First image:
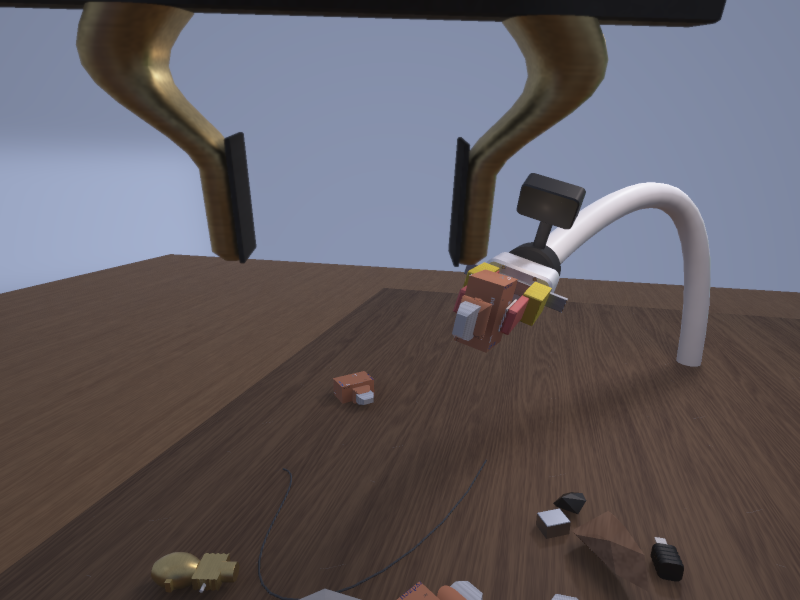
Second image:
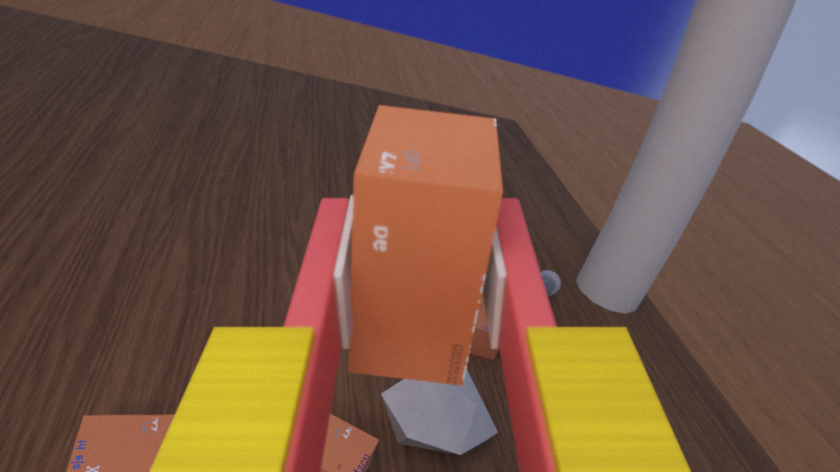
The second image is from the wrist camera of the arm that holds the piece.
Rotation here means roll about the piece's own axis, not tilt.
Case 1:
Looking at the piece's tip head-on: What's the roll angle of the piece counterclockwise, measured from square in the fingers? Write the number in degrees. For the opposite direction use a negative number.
5

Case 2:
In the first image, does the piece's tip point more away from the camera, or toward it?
Toward
